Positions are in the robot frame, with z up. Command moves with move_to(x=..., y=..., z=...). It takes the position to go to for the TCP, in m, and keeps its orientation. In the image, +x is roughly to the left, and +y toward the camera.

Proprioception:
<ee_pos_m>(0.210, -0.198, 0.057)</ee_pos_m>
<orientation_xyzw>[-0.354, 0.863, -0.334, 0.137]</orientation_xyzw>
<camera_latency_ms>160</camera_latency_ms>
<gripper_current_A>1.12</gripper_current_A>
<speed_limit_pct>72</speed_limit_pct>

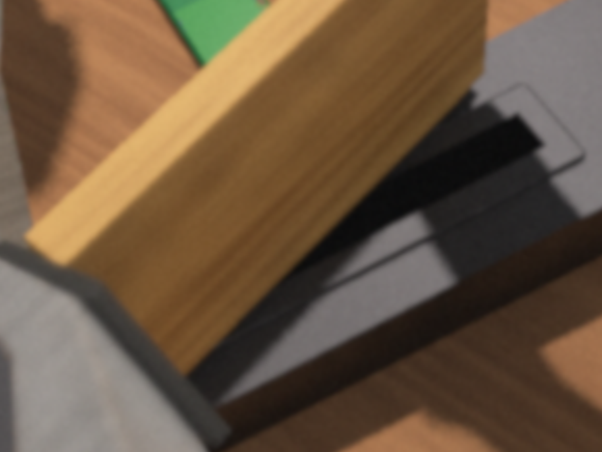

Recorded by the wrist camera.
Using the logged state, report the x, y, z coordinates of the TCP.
(0.210, -0.198, 0.057)

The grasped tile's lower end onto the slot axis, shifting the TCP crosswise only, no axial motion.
move_to(x=0.209, y=-0.197, z=0.057)

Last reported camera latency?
160 ms

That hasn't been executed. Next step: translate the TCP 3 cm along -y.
move_to(x=0.210, y=-0.228, z=0.057)
